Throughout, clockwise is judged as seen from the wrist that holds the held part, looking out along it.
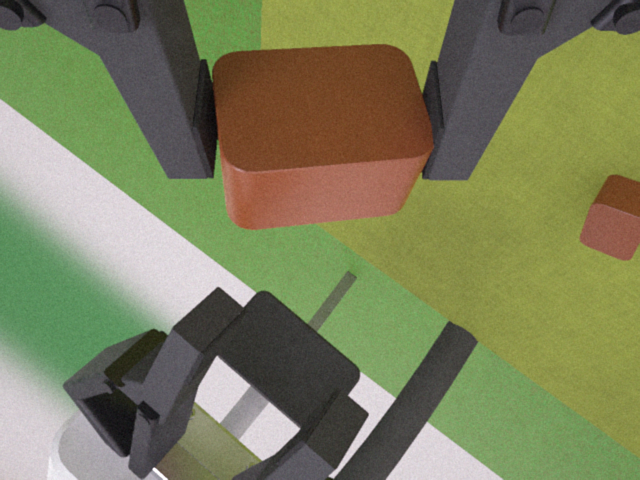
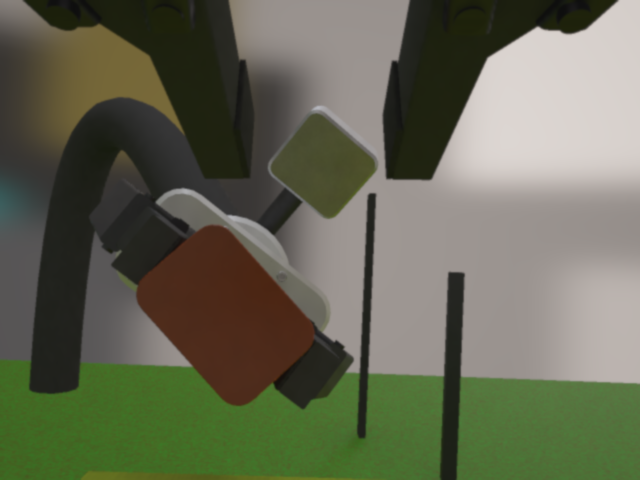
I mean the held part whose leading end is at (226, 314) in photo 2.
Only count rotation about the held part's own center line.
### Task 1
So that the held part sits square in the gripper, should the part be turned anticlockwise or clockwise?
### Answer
clockwise
